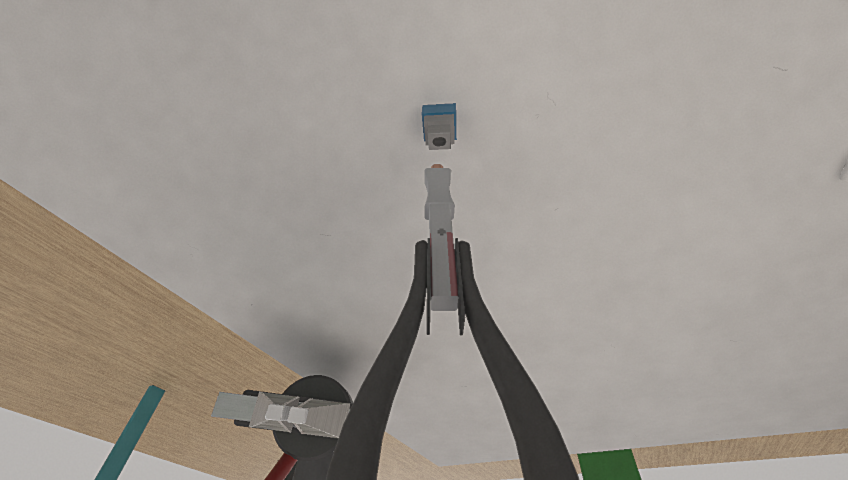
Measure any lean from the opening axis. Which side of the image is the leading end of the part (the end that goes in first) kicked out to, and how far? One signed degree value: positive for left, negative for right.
2°

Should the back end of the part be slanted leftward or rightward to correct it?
It should be slanted leftward.

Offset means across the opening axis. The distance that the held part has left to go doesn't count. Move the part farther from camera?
No

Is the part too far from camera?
Yes

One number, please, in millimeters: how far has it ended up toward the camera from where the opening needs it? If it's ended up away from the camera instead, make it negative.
-6 mm

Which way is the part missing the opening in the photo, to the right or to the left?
It's missing it to the left.

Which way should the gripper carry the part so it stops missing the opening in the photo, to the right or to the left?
It should carry it to the right.

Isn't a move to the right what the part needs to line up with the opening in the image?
Yes
